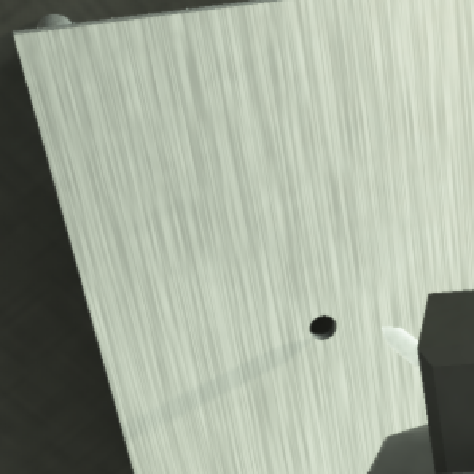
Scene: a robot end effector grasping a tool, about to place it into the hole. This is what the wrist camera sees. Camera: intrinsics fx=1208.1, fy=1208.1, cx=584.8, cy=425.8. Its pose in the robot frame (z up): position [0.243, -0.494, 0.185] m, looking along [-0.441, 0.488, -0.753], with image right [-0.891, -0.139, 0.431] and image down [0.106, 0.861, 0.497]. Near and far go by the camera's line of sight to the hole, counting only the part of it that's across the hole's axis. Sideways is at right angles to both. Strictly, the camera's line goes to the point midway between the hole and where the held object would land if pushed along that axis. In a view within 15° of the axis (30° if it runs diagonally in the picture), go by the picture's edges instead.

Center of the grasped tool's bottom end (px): (383, 328)
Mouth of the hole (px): (323, 327)
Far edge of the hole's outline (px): (329, 337)
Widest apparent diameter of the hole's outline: 28 px
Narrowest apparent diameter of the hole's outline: 24 px
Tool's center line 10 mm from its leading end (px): (410, 349)
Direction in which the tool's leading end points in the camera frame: [-0.52, -0.37, 0.77]
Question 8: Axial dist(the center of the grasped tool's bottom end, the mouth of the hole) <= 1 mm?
No
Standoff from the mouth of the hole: 7.5 mm
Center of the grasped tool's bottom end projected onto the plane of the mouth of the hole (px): (368, 307)
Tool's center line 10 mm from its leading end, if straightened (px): (404, 358)
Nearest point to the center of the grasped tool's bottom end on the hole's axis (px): (336, 349)
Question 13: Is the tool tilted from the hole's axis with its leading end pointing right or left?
Left
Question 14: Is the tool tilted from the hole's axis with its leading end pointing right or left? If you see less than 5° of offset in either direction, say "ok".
Left
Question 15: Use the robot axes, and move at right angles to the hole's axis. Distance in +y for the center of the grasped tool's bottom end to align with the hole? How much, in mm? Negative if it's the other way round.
3.0
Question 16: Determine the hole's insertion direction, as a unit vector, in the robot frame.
[0.00, 0.00, -1.00]
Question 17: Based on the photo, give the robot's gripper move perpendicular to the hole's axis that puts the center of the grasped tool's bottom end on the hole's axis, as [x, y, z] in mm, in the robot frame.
[7.1, 3.0, 0.0]
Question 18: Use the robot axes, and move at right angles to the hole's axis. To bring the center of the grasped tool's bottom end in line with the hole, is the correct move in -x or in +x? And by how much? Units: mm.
7.1 mm +x
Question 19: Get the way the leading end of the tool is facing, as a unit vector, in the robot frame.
[0.09, 0.13, -0.99]
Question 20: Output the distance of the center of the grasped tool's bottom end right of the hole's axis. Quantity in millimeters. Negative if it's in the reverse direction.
7.6
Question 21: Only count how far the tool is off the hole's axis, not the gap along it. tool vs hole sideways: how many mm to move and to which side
7.6 mm, left
